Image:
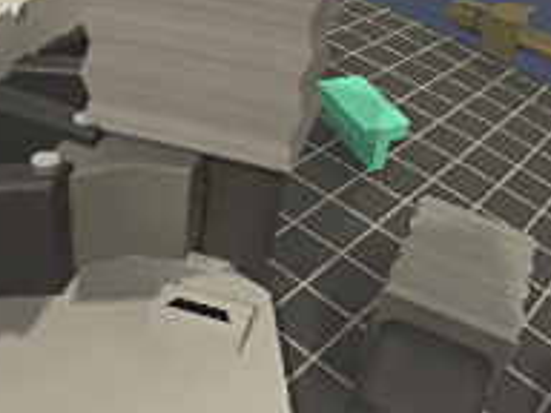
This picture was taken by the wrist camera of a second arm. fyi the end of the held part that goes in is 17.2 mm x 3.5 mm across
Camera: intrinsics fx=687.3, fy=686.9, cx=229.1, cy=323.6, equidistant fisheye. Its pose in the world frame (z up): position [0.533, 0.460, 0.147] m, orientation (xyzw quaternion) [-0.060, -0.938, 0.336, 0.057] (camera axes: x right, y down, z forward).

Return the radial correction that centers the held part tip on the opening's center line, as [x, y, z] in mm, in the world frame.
[-3.3, -8.1, 0.0]
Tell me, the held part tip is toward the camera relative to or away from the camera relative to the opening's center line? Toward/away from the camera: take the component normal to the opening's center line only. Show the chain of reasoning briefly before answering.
Lower end at x=193, y=264, opening at x=199, y=309
Gap along the axis ≈ 24.2 mm
Pushed straight in, it lands at x=190, y=335
Its miss has a component of 26.8 px toward the camera
Scale that way ≈ 3.16 px/mm
Offset = 26.8 / 3.16 = 8.5 mm
Answer: Toward
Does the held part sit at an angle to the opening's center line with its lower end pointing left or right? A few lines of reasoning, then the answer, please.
Lower end at x=193, y=264
50 mm back along its center line: x=214, y=41
If it were straight, that would be at x=202, y=52
The difference has a component of 11.3 px right
At about 5.98 px/mm, that's 11.3 / 5.98 = 1.9 mm
Its back end leans asin(1.9 / 50) = 2° that way, so its lower end points left
Answer: Left
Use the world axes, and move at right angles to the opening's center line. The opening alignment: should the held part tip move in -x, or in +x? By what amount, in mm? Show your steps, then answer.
Move right ≈ 2.0 mm, along [-0.99, 0.15, 0.00]
Move away from the camera ≈ 8.5 mm, along [-0.15, -0.99, 0.00]
x: 2.0 × -0.99 + 8.5 × -0.15 = -3.3 mm
Answer: -x, 3.3 mm
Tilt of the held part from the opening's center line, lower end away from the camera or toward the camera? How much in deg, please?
Toward, 6°
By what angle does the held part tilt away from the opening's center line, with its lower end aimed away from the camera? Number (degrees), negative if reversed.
-6
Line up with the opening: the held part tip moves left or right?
Right
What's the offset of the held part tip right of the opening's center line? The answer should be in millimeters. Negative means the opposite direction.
-2.0
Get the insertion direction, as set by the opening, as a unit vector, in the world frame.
[0.00, 0.00, -1.00]
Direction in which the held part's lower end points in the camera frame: [-0.10, 0.71, 0.70]
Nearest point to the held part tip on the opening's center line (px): x=203, y=237
